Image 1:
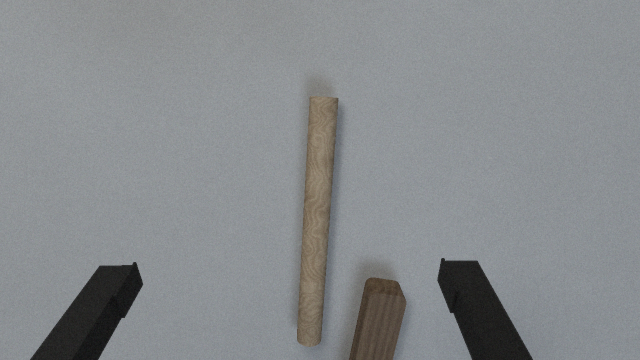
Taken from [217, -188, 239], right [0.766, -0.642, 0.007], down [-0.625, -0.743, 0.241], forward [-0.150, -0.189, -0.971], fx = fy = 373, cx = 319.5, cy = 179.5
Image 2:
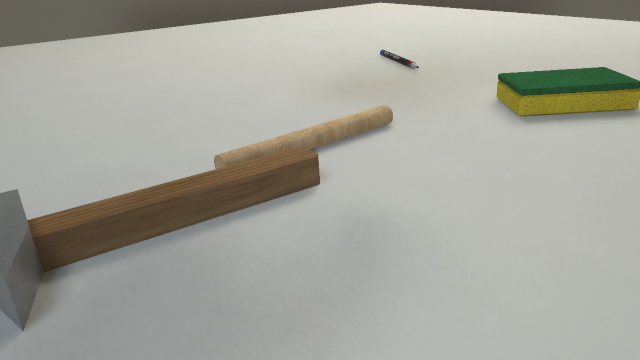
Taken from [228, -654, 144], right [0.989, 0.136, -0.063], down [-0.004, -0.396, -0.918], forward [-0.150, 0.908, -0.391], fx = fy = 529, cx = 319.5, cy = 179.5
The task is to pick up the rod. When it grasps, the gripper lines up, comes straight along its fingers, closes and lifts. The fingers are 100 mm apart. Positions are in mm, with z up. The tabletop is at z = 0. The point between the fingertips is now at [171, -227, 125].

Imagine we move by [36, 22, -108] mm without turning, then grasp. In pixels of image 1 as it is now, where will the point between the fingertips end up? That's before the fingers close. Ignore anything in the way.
[323, 122]

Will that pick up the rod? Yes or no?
No
